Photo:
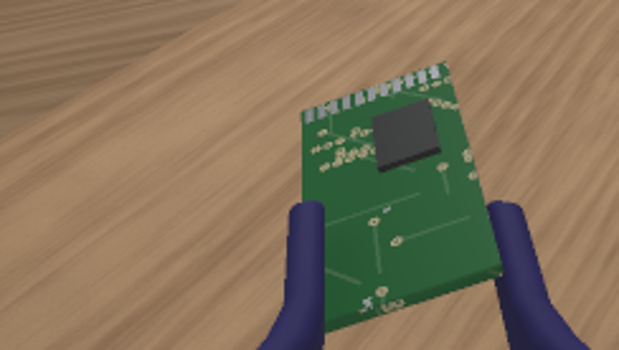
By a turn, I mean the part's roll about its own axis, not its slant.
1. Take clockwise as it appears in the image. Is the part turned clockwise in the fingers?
No
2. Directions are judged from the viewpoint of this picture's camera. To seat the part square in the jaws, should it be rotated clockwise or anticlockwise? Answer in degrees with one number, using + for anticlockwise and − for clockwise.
-21
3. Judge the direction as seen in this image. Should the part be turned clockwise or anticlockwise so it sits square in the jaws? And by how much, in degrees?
21° clockwise
